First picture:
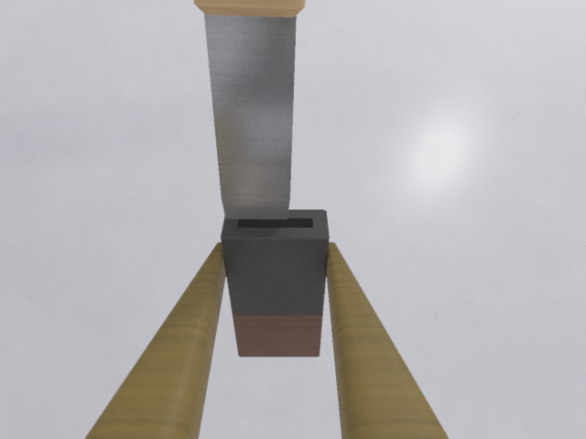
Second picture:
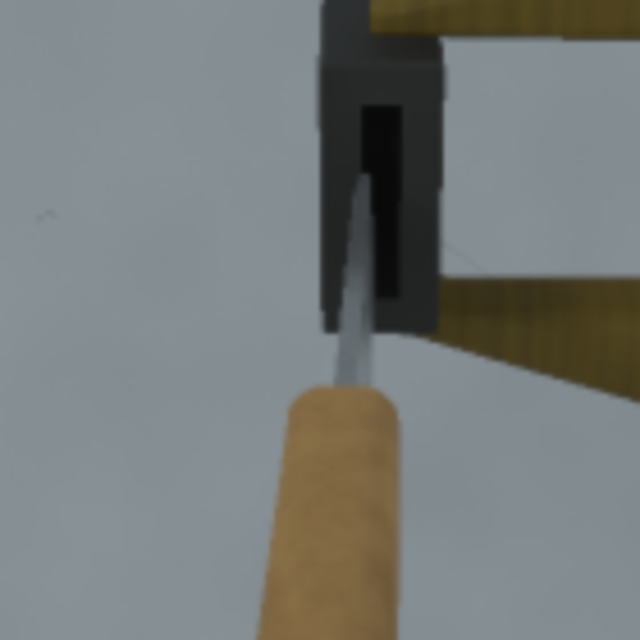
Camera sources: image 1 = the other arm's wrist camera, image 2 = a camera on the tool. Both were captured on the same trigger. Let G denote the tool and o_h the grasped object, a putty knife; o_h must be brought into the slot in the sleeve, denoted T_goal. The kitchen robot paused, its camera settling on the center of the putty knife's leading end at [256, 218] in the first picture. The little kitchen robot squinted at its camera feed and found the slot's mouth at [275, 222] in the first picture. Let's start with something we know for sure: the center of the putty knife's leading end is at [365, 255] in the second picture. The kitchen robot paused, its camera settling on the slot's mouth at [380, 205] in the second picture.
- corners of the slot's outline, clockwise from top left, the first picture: [238, 218], [312, 218], [313, 227], [237, 227]
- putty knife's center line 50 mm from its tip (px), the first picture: [251, 49]
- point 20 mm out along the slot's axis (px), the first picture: [273, 167]
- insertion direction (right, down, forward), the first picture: [0.00, 0.77, 0.63]
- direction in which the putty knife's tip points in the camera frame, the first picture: [-0.03, 0.80, 0.61]
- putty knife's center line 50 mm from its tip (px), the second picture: [349, 457]
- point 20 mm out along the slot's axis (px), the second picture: [382, 279]
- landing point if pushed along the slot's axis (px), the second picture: [365, 254]
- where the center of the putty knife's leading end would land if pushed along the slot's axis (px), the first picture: [256, 219]
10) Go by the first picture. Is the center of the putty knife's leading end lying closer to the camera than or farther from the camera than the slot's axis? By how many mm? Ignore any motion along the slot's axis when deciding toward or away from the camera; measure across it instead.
farther, 2.2 mm
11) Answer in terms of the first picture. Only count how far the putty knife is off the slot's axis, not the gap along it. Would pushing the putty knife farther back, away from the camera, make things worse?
Yes
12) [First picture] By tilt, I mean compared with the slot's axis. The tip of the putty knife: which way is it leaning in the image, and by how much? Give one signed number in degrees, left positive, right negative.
2°
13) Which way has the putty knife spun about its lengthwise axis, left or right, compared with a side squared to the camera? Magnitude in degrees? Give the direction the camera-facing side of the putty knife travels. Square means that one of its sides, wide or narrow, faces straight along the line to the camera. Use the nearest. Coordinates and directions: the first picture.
left, 4°
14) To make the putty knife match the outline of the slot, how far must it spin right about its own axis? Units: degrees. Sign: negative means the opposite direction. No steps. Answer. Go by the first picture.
-1
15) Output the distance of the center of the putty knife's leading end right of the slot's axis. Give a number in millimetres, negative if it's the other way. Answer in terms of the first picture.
-5.7
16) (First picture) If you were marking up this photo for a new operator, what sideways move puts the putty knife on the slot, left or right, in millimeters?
Right, 5.7 mm
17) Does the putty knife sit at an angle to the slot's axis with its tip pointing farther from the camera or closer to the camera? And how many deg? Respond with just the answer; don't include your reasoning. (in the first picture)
closer, 2°
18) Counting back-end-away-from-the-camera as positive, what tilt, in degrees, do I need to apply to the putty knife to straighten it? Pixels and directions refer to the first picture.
-2 degrees
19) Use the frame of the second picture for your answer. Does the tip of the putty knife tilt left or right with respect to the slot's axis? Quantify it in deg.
right, 2°
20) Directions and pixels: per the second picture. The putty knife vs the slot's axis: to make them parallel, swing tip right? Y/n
no
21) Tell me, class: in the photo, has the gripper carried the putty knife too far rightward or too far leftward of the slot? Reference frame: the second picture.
It has carried it too far leftward.
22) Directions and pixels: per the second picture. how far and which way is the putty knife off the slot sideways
1.8 mm left
